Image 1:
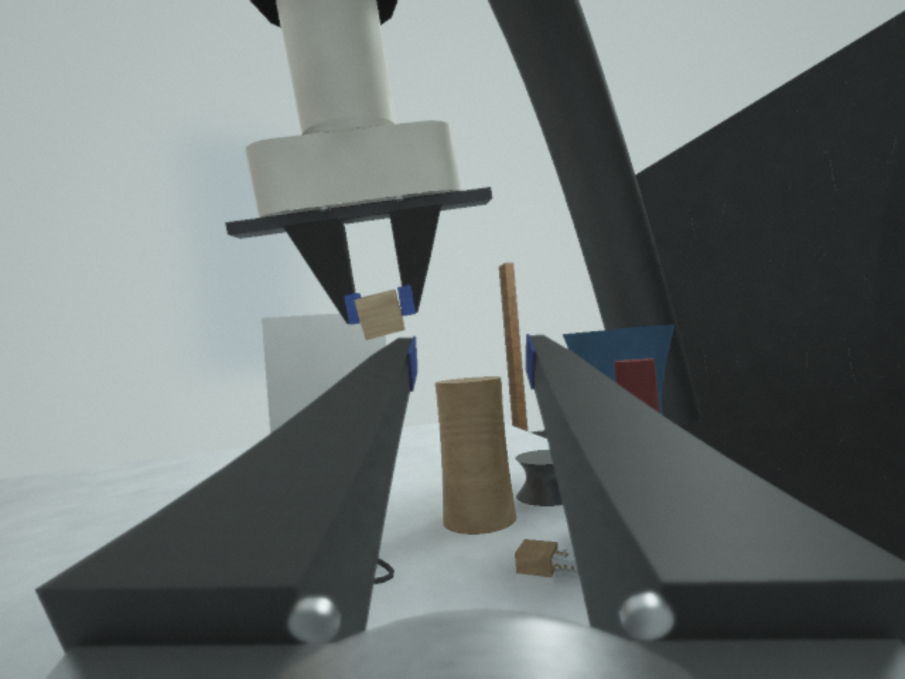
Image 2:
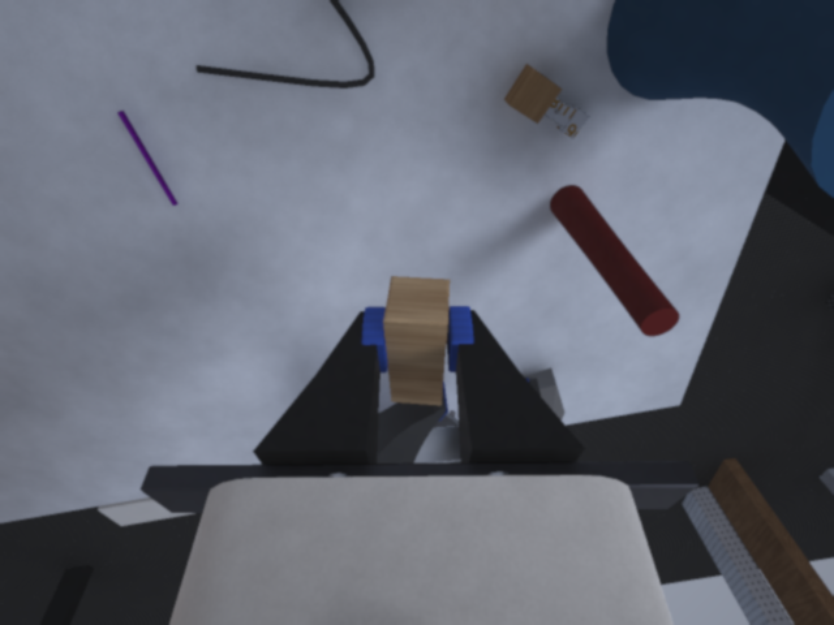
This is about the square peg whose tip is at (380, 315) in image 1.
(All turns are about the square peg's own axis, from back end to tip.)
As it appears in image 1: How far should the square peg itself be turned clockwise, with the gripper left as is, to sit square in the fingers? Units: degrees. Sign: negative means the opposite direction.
5
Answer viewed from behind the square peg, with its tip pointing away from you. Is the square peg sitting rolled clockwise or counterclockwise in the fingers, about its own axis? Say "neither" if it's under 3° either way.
clockwise
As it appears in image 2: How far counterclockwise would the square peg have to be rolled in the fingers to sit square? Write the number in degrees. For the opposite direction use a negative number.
5
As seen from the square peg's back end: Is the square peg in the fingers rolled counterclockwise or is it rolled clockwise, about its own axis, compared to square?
clockwise
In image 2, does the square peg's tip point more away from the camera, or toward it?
away
